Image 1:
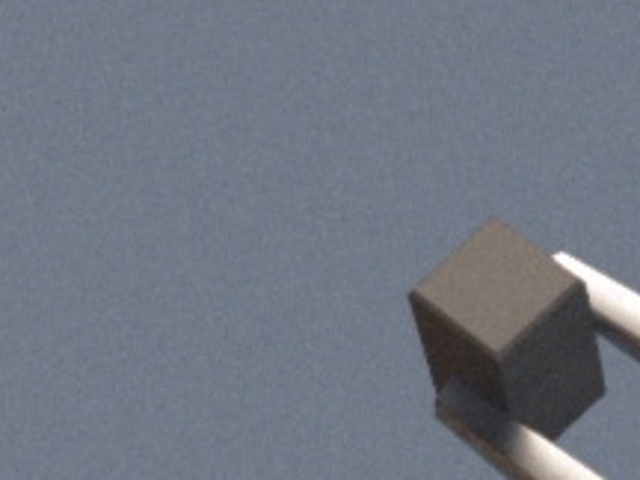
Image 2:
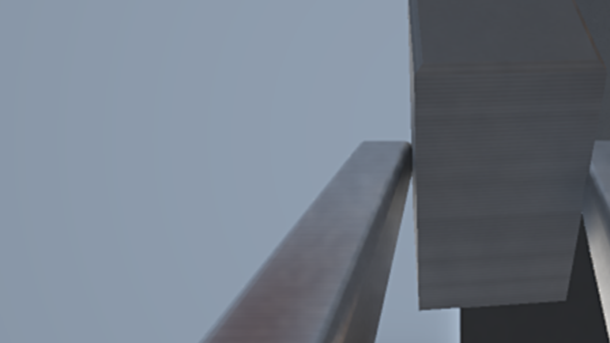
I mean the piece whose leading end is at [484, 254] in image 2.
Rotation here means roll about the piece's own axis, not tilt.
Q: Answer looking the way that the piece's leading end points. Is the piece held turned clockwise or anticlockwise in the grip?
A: Anticlockwise

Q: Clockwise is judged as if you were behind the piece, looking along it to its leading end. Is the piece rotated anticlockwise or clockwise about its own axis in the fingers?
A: Anticlockwise

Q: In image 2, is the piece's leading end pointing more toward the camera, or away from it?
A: Away

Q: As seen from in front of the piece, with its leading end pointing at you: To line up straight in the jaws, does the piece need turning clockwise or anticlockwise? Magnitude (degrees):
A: 7.3° anticlockwise

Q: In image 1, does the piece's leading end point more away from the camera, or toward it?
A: Toward
